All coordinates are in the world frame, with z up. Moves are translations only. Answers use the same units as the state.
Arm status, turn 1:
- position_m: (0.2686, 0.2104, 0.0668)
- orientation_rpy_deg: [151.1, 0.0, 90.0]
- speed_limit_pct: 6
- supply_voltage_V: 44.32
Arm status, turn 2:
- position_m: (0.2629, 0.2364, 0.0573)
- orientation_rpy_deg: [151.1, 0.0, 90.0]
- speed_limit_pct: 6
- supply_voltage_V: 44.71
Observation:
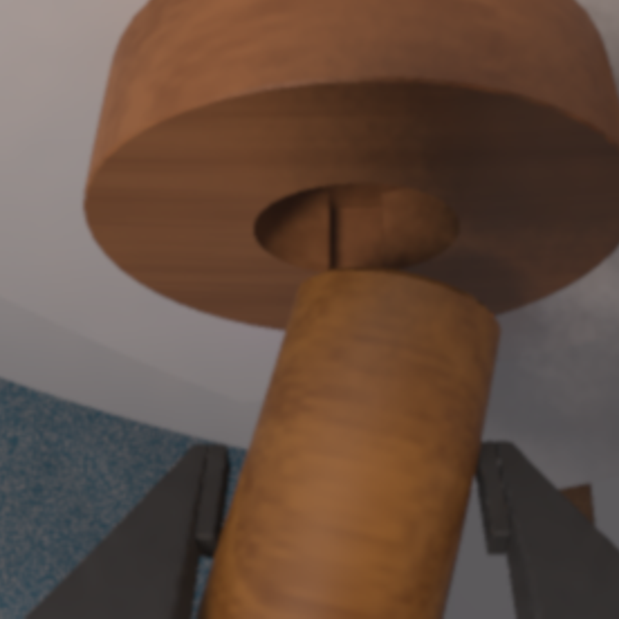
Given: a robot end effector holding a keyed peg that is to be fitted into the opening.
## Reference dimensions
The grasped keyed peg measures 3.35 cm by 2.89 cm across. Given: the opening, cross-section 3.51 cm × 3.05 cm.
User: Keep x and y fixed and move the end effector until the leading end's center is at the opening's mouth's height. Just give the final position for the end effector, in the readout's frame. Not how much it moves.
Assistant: (0.2629, 0.2364, 0.0450)
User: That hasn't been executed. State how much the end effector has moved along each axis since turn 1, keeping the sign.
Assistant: (-0.0057, 0.0260, -0.0095)
